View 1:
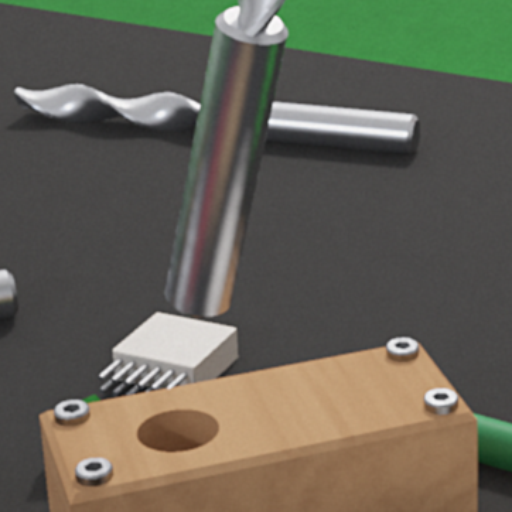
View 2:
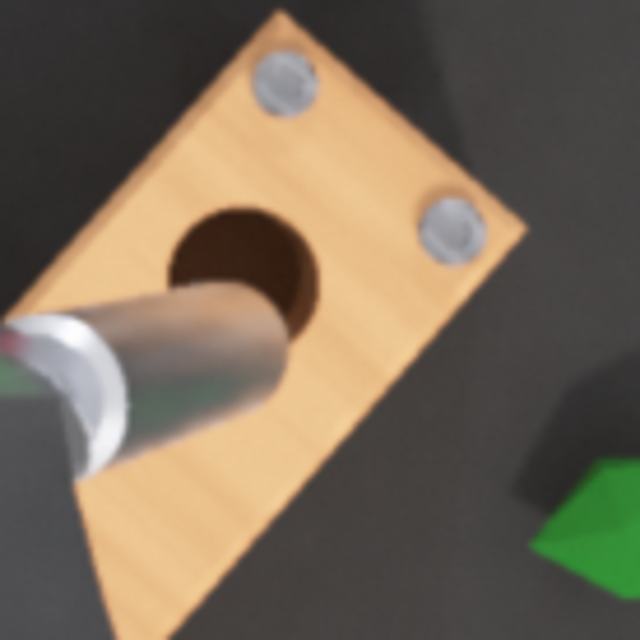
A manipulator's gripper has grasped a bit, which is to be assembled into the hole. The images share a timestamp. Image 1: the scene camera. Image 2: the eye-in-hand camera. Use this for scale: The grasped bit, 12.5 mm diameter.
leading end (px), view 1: (197,302)
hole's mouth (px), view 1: (178,430)
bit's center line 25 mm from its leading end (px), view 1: (219,189)
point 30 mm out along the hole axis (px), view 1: (167,289)
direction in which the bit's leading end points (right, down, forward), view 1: [-0.24, 0.85, 0.48]
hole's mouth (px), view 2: (243,283)
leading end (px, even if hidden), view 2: (225,349)
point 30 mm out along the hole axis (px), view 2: (256,294)
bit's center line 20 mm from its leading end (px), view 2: (172,364)
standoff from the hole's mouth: 25.7 mm
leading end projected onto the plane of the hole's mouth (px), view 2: (216,334)
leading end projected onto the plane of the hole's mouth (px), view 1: (205,421)
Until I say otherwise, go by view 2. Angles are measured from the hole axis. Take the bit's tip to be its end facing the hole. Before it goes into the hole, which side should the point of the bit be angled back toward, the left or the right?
It should be angled back toward the left.
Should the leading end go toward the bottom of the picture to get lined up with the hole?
no
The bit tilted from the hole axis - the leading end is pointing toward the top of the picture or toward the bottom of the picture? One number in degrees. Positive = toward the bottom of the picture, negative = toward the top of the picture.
-1
